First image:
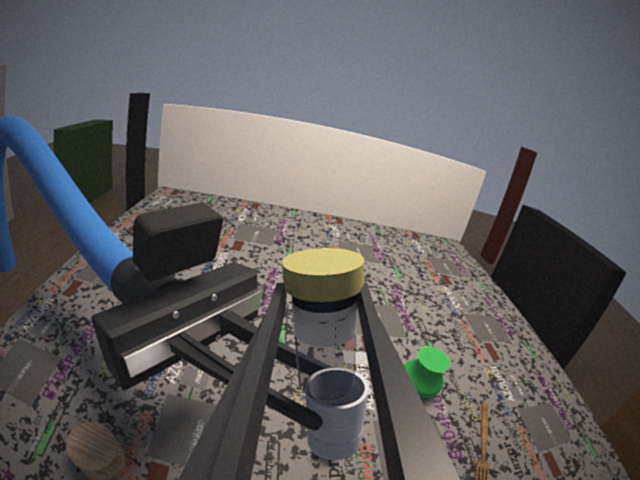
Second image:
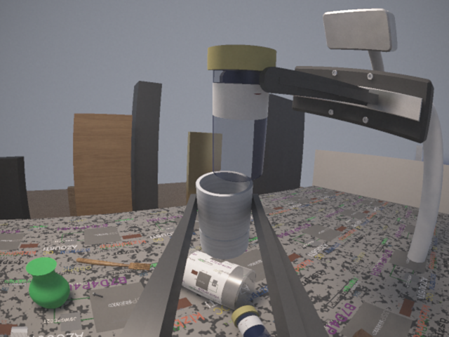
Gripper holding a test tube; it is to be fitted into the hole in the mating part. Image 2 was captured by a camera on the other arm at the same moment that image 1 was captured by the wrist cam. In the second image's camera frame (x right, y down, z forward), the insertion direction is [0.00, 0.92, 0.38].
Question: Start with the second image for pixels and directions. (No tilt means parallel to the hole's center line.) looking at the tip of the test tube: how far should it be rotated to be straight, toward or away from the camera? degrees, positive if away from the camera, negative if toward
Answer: -1.8°
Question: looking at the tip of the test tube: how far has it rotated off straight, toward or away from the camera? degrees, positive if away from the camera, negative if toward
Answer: +1.8°
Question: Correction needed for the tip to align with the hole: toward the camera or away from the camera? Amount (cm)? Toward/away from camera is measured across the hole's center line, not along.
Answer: Away, 0.19 cm
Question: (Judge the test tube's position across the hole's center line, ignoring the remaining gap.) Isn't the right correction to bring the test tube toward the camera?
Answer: No
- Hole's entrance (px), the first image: (337, 386)
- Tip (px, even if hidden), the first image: (326, 382)
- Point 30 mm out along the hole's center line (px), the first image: (339, 338)
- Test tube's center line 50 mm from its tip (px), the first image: (323, 288)
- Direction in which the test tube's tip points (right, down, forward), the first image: [0.03, 0.97, 0.26]
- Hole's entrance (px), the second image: (224, 182)
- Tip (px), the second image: (237, 171)
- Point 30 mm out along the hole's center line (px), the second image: (224, 128)
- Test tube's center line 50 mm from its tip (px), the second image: (241, 75)
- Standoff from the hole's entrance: 0.73 cm
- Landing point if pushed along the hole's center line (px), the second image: (237, 183)
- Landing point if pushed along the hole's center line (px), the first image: (326, 393)
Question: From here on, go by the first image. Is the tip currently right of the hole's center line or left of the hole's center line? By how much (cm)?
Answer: Left, 0.52 cm
